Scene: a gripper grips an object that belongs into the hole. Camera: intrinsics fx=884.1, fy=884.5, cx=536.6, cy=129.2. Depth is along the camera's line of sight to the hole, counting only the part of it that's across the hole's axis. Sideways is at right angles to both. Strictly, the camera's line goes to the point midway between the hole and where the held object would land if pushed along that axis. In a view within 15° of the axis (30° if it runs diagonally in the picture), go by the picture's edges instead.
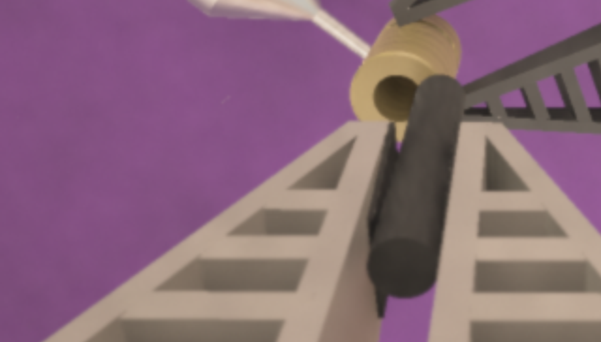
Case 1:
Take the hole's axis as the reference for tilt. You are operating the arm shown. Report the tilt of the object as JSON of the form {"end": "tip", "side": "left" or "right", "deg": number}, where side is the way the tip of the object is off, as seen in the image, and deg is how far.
{"end": "tip", "side": "left", "deg": 2.2}
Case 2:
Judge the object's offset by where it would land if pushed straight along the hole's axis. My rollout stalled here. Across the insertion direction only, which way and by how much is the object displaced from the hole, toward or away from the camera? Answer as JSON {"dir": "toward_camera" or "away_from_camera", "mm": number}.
{"dir": "toward_camera", "mm": 3.4}
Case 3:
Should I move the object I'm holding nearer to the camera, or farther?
I should move it farther.
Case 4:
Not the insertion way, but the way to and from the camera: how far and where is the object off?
3.4 mm too close to the camera
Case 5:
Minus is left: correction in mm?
-5.5 mm
